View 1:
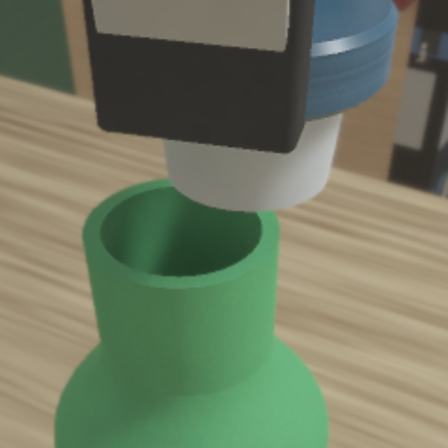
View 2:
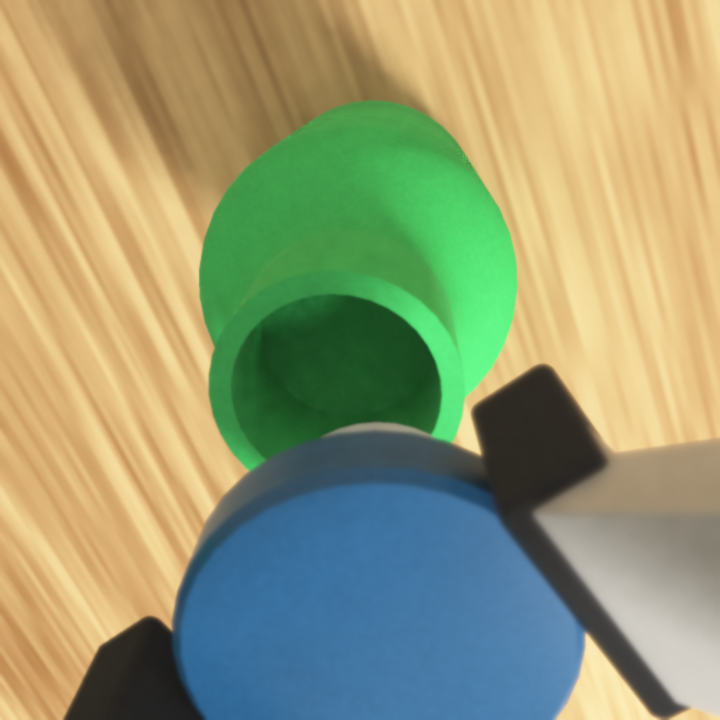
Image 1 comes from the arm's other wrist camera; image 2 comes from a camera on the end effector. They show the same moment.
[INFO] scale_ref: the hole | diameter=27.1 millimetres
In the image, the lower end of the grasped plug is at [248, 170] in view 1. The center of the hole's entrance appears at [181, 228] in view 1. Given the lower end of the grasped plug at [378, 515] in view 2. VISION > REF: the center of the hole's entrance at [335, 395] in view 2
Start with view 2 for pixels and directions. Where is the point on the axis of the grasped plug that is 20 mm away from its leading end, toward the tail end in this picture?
[377, 632]
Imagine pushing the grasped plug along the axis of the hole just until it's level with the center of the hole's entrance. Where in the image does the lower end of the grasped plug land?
[381, 463]
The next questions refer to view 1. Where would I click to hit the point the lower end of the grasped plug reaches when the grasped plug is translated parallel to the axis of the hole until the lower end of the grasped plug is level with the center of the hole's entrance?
[246, 241]
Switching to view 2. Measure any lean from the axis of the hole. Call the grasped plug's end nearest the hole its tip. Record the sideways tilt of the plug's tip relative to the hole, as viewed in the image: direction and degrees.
Left, 2°
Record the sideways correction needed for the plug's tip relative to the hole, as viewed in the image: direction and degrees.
Right, 2°
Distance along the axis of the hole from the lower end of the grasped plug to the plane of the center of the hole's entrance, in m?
0.0123 m
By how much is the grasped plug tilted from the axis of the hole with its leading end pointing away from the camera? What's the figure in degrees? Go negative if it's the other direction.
1
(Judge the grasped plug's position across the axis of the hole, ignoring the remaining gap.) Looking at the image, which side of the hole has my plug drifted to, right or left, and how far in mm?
Right, 6.9 mm
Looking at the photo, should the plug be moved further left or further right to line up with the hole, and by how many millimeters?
Further left, 6.9 mm
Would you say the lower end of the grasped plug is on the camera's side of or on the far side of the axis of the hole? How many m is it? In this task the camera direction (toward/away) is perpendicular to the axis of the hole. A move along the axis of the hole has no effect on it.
Far side, 0.0091 m
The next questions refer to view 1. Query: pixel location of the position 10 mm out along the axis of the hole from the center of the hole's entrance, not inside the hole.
[178, 171]
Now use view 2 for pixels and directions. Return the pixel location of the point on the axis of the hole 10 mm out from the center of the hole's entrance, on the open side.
[328, 431]
